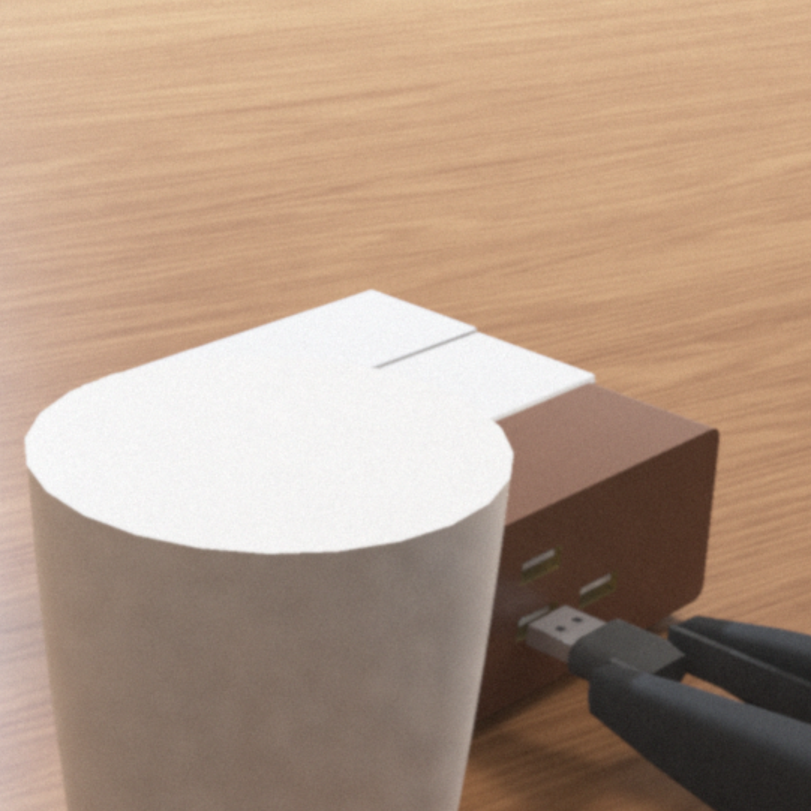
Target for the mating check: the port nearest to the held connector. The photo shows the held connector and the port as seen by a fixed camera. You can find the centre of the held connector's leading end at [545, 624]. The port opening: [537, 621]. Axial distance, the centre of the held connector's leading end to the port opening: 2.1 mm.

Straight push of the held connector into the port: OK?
Yes. It's lined up and straight, so guide it straight in.

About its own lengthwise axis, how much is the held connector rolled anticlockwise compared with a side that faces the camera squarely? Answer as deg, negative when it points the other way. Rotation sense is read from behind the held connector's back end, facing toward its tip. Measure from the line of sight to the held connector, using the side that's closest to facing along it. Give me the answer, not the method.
33

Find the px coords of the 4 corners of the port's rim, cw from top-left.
[517, 620], [557, 599], [555, 622], [516, 643]

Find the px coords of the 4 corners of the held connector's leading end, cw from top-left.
[526, 624], [565, 604], [563, 624], [525, 644]

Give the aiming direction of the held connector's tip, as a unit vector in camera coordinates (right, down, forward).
[-0.80, -0.32, 0.51]

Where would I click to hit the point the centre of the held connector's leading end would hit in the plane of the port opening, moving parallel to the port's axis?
[537, 620]
